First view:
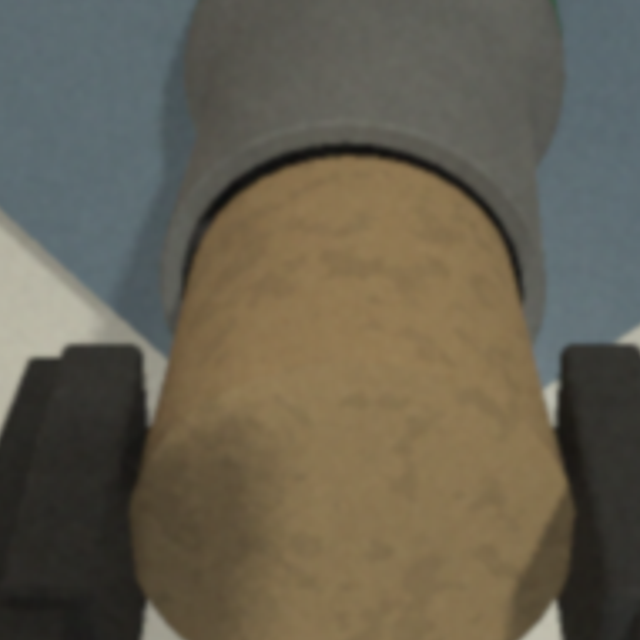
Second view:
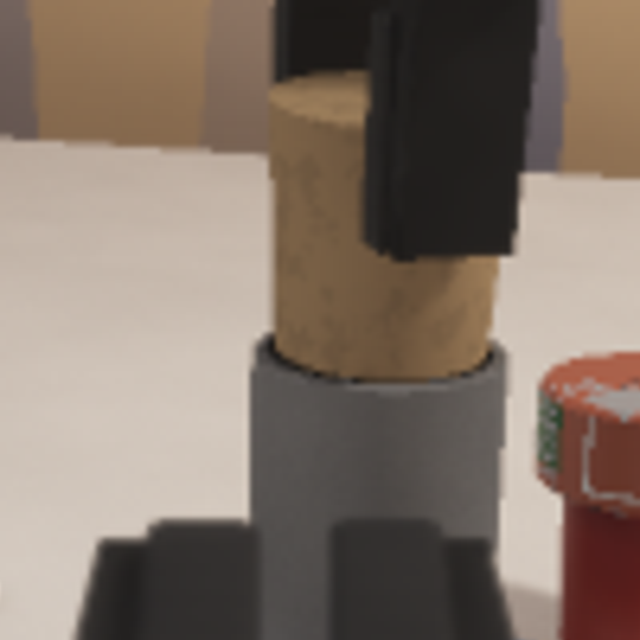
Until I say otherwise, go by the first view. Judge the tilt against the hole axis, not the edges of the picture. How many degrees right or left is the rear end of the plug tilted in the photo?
3° right.
